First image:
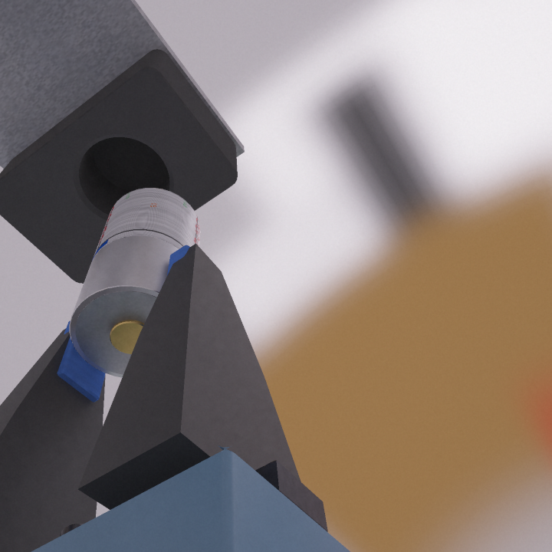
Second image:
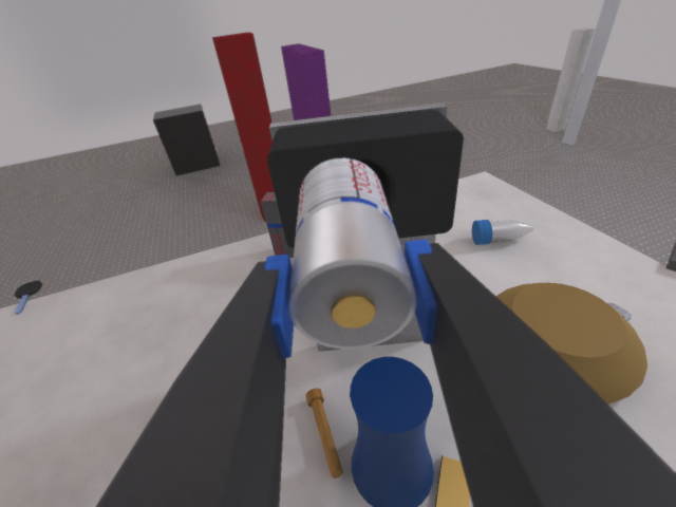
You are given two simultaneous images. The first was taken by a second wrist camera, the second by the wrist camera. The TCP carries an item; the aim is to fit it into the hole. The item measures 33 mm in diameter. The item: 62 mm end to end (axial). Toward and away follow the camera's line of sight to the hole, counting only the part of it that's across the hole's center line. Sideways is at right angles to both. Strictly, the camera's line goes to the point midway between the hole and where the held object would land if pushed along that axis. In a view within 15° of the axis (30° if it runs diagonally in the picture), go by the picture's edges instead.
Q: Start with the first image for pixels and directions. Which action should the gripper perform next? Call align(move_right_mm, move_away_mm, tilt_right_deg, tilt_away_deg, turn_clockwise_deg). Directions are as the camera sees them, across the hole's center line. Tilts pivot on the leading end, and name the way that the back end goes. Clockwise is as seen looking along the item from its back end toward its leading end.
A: align(-15.4, -1.9, 0, 0, 0)
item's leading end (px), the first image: [154, 228]
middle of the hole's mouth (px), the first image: [124, 181]
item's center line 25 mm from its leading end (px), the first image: [147, 265]
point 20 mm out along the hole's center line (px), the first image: [116, 204]
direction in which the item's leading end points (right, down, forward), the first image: [-0.09, -0.55, 0.83]
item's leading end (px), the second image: [341, 197]
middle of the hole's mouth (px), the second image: [355, 195]
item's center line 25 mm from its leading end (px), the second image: [344, 232]
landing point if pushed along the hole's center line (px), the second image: [338, 170]
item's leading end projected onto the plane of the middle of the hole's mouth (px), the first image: [161, 197]
